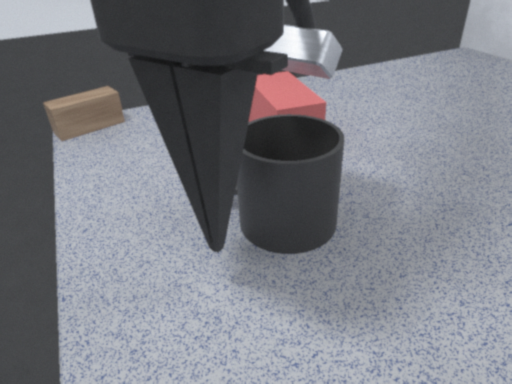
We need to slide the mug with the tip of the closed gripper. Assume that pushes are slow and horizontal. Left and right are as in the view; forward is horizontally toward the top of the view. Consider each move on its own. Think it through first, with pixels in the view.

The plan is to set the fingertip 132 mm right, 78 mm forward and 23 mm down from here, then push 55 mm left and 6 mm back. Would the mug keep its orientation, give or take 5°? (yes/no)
Center of mass: (281, 187)
Path: (382, 202) to (317, 208)
The line of the push goes through the center of mass.
That leaves almost no lever to turn it.
Answer: yes

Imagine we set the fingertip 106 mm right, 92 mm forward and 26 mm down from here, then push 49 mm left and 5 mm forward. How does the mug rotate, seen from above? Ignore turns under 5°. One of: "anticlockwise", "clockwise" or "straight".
Center of mass: (281, 187)
Path: (348, 197) to (291, 195)
Looking along the push, its line passes 29 mm right of the center of mass.
Pushing on the right turns it counterclockwise.
Answer: anticlockwise

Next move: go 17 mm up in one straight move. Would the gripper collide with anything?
Path of the gripper's tip: (216, 249) to (214, 229)
Height above the table: 31 mm to 48 mm
Nothing is in the way.
Answer: No
